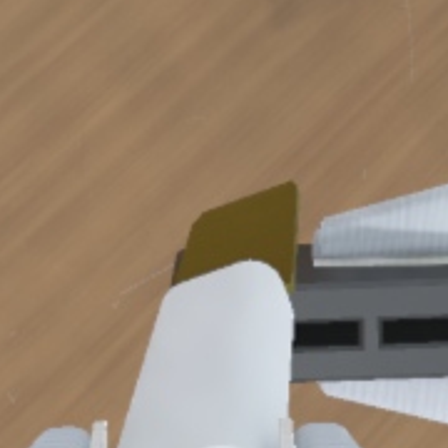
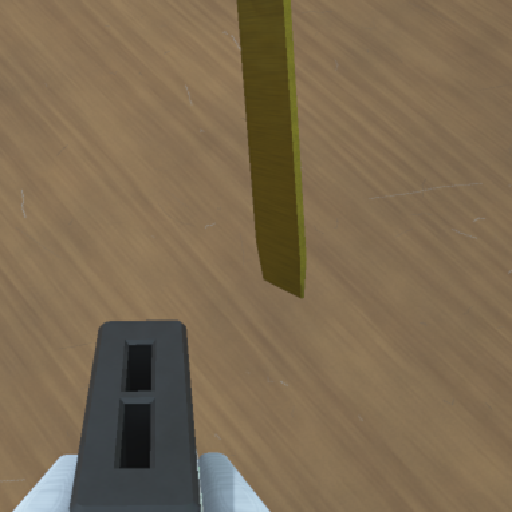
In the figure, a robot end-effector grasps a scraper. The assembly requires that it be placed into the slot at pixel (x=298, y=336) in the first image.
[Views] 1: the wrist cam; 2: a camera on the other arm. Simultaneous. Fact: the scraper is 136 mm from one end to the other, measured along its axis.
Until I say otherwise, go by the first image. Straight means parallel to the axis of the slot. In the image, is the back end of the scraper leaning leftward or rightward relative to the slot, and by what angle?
Leftward, 3°

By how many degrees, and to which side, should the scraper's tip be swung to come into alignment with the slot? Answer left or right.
3 degrees, left

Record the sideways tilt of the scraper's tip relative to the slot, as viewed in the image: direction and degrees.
Right, 3°

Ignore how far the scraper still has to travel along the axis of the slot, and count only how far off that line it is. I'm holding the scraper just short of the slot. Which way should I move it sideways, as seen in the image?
Right.

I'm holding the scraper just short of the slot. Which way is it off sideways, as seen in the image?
Left.

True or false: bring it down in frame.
True

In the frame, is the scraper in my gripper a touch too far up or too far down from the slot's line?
up

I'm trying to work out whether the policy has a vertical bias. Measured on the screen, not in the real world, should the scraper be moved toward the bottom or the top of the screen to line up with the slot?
Bottom

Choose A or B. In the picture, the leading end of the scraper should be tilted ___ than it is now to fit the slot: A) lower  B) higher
A

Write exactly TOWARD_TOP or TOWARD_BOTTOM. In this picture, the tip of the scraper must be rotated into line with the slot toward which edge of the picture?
TOWARD_BOTTOM

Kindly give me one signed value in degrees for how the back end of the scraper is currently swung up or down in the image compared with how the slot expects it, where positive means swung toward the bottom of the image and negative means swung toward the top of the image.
+6°

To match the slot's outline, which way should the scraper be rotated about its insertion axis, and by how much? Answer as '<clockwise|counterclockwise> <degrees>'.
clockwise 19

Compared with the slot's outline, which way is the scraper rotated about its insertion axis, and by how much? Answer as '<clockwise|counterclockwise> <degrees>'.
counterclockwise 19

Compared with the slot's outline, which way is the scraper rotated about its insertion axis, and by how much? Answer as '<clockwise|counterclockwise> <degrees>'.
counterclockwise 19
